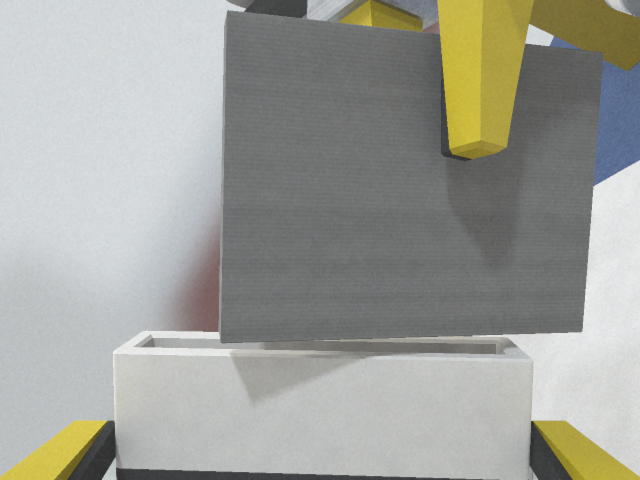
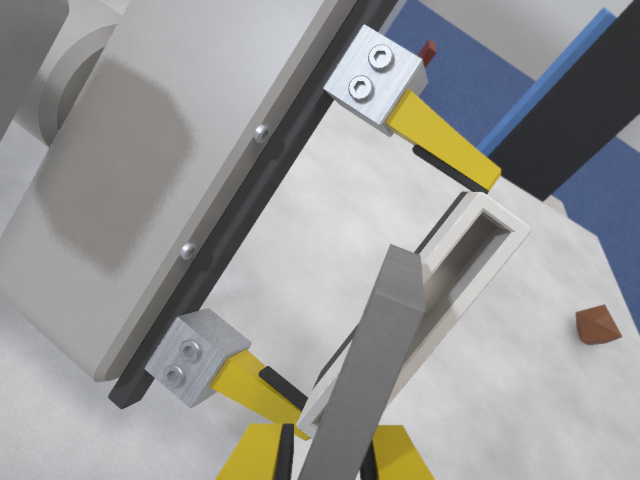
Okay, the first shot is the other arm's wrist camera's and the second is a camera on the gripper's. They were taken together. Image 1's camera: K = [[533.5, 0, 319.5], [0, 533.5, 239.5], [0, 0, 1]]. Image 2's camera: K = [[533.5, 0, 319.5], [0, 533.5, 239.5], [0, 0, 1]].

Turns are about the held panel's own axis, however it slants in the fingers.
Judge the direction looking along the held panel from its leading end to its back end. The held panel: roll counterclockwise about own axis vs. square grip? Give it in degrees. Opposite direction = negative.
+20
